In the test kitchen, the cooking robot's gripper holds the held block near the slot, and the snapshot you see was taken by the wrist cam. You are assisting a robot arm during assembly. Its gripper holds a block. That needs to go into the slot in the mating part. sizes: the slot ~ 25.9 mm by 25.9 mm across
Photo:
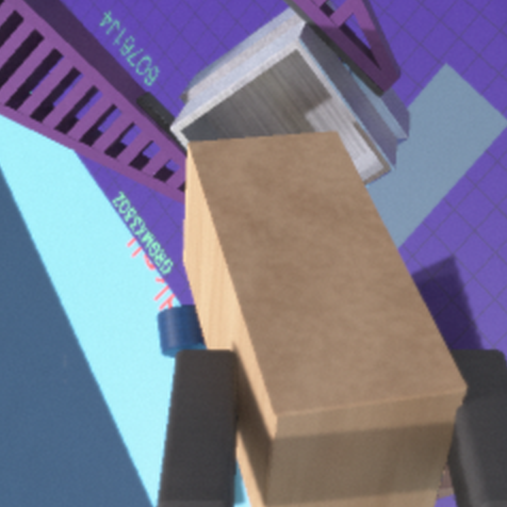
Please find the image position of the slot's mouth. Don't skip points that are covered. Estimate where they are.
(281, 149)

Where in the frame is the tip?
(257, 196)

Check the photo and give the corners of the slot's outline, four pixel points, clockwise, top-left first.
(179, 130), (296, 48), (384, 167), (266, 242)

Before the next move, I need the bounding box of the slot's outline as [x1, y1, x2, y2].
[179, 48, 384, 242]

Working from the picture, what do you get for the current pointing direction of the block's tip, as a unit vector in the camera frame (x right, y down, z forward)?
[-0.24, -0.61, 0.75]

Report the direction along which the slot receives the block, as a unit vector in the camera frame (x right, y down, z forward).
[0.14, -0.38, 0.92]

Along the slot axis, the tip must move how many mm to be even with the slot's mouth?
10.4 mm

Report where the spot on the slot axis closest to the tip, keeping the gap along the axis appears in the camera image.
(273, 169)

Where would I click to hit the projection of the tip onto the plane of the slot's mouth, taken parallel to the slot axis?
(266, 174)

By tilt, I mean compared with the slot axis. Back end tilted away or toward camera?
away

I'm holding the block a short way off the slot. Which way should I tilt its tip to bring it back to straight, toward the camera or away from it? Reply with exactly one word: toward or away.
away

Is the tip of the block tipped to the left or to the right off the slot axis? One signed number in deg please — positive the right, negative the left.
-26

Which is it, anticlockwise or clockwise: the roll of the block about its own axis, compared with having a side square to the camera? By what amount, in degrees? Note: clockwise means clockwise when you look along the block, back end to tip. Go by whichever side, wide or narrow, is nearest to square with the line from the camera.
Clockwise, 20°

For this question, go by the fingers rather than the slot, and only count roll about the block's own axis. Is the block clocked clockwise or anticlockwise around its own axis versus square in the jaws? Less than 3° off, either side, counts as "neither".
Clockwise

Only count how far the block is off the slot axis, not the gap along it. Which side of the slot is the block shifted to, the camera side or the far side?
The far side, 5.6 mm.

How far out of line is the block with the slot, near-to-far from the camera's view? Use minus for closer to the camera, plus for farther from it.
+5.6 mm
